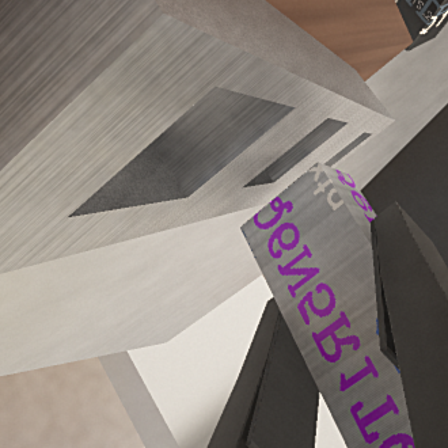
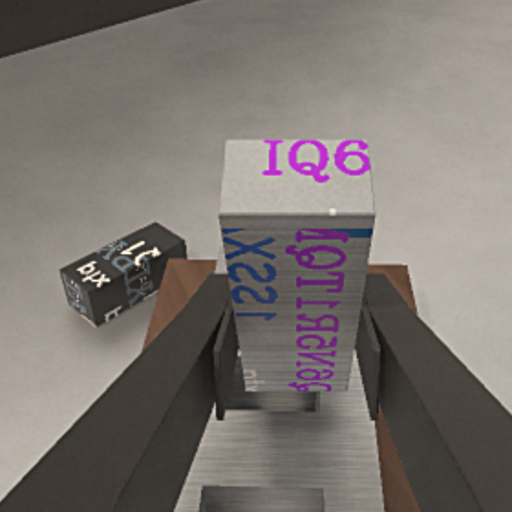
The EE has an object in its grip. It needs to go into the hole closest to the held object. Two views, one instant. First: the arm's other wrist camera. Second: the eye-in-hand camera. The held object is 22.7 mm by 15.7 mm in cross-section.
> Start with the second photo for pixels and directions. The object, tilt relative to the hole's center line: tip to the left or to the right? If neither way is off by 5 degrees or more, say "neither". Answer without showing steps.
neither
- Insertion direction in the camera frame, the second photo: [-0.02, 0.79, 0.62]
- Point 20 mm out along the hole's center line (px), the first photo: (350,227)
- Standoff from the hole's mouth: 8 mm
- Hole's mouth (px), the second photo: (269,382)
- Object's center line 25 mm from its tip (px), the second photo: (297,302)
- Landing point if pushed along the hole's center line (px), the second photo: (296,383)
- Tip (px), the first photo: (296,198)
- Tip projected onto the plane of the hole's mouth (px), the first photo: (276,170)
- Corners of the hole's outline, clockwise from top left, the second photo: (222,355), (318,357), (320,412), (214,409)
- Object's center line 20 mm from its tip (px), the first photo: (341,277)
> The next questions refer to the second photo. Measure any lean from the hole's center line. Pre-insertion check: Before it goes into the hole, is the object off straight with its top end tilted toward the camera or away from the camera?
Its top end is tilted 15.6° toward the camera.
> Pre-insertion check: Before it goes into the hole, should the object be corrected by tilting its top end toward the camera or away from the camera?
Its top end should be tilted 15.6° away from the camera.
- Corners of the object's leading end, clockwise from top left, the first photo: (239,226), (317,161), (348,173), (278,230)
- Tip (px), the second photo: (297,360)
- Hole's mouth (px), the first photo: (298,153)
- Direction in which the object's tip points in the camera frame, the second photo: [0.00, 0.59, 0.81]
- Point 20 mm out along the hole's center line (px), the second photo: (268,321)
